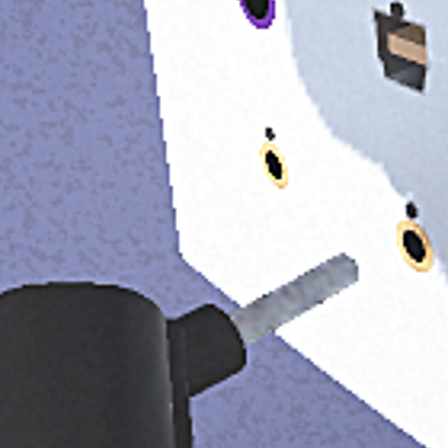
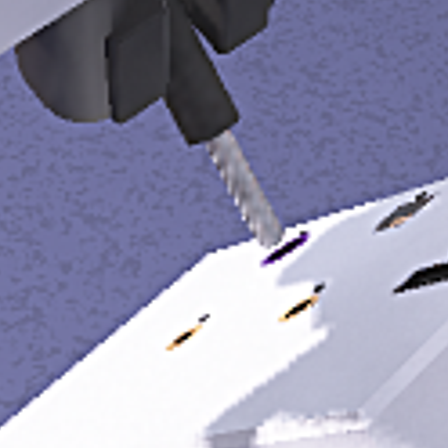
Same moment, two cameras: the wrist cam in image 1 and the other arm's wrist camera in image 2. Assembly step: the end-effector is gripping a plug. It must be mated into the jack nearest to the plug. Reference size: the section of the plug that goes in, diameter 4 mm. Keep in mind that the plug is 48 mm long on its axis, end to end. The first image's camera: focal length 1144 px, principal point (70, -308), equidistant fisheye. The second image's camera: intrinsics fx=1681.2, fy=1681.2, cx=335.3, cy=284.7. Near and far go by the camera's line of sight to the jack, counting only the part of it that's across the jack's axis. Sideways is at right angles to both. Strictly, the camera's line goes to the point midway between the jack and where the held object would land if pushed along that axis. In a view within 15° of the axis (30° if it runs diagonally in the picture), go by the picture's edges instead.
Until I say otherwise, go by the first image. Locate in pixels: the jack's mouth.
(414, 245)

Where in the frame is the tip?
(351, 266)

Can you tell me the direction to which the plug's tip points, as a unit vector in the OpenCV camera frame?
[0.85, -0.15, 0.51]

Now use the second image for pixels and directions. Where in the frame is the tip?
(274, 243)

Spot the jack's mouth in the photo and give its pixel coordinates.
(298, 309)

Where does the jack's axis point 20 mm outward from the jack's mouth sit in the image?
(220, 188)

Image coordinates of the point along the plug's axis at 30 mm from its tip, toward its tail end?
(171, 51)

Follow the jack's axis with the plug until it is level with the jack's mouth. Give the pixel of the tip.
(310, 299)

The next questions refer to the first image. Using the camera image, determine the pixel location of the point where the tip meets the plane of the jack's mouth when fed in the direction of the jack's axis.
(417, 233)

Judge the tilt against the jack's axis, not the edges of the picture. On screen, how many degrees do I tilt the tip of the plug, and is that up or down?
4°, down

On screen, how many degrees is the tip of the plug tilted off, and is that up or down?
4°, up

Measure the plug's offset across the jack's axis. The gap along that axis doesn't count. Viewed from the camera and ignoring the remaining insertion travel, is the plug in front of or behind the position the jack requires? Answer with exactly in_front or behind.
in_front

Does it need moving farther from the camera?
Yes.

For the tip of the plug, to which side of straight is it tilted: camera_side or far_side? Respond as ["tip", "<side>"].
["tip", "far_side"]

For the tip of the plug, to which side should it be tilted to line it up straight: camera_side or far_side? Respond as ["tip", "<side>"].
["tip", "camera_side"]

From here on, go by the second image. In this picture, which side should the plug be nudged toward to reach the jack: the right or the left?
It should be nudged toward the left.

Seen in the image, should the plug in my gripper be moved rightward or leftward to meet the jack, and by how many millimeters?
Leftward, 2.1 mm
